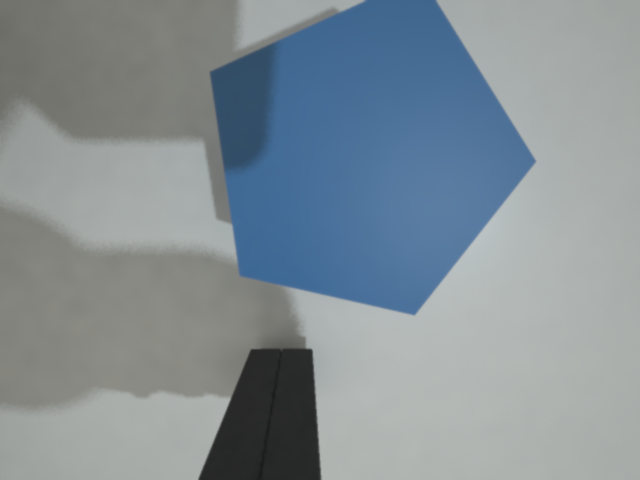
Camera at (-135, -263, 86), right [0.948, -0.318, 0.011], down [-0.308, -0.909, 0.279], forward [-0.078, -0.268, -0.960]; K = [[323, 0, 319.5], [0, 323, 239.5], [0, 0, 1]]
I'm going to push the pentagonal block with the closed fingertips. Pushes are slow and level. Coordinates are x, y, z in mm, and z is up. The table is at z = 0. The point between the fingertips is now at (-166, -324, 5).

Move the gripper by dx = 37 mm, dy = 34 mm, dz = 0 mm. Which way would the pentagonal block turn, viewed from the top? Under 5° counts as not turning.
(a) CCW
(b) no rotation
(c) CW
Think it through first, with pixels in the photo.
The push goes from (282, 381) to (370, 238).
In the photo, it goes mostly up.
The center of mass is at (354, 167). Projected to the push's height, it's at (350, 165).
The push's line passes right of the center of mass.
Pushing up, right of the center of mass, turns it counterclockwise.
Answer: a

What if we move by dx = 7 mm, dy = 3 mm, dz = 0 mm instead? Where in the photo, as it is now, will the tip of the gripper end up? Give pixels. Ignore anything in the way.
(300, 366)
